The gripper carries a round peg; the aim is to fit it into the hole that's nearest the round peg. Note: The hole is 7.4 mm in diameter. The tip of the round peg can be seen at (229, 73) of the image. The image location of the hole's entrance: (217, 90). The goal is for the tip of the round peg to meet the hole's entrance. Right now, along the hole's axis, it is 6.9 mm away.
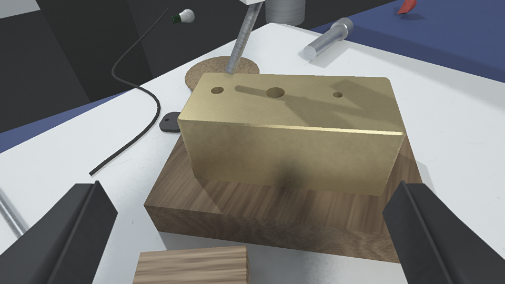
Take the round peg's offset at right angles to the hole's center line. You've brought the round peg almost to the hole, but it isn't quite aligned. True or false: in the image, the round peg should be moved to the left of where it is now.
True
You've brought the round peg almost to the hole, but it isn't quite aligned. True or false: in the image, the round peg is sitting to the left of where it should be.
False
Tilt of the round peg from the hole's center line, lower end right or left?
Left
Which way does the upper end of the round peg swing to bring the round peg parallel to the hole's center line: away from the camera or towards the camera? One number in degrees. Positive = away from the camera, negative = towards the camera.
-9
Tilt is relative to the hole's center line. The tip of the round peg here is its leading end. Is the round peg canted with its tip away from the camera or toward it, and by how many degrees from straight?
Tip toward the camera, 9°
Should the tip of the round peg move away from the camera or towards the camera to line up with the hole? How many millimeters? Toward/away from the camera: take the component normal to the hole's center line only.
5.0 mm towards
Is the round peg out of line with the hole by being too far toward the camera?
No
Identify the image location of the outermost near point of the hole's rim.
(217, 93)
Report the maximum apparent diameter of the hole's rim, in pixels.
13
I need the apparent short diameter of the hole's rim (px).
7
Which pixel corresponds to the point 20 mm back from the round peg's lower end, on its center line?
(242, 38)
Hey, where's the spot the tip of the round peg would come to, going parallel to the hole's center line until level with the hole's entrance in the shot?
(230, 83)
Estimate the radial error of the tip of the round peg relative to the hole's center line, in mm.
9.6
